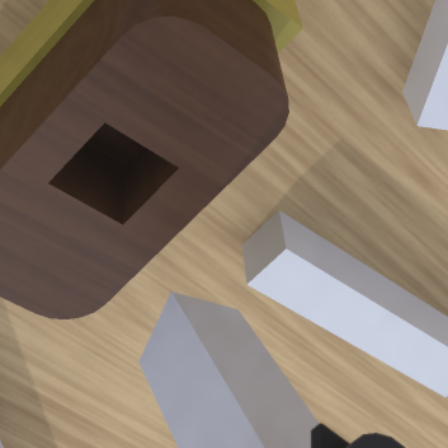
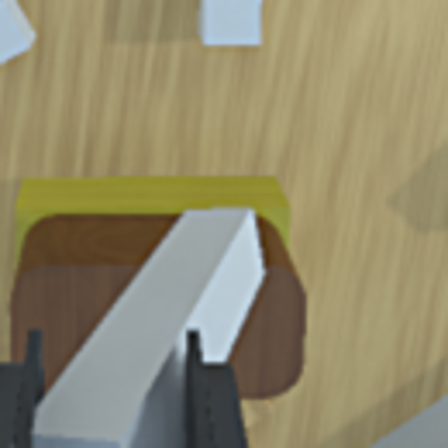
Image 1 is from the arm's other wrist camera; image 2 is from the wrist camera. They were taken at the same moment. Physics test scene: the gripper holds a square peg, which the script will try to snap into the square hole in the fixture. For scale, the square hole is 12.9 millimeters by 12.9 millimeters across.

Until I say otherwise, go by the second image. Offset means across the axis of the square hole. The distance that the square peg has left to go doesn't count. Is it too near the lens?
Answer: Yes

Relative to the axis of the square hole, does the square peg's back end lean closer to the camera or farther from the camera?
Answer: closer

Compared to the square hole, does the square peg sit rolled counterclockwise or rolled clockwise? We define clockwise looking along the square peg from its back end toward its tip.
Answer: counterclockwise

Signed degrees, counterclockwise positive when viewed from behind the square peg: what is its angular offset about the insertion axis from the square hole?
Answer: +11

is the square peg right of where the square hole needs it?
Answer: yes

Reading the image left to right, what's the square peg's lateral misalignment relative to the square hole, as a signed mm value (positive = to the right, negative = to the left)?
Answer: +15.2 mm

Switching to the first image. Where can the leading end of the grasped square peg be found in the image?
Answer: (189, 335)

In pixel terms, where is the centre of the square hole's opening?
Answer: (114, 175)

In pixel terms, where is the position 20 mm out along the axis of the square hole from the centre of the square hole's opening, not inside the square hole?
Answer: (109, 275)

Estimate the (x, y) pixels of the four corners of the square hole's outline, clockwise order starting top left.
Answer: (104, 122), (179, 168), (122, 224), (47, 183)

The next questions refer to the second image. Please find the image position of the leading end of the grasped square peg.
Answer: (224, 241)

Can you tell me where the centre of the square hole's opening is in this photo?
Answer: (152, 336)

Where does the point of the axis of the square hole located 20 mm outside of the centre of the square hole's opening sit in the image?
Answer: (158, 408)

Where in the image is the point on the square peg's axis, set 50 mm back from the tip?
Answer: (115, 427)

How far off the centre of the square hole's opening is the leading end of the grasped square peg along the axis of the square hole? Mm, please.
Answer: 8.7 mm

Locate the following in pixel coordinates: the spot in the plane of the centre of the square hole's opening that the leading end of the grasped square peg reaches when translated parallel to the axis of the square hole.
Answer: (218, 219)

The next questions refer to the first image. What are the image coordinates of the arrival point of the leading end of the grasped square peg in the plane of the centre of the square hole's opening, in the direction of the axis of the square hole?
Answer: (187, 292)
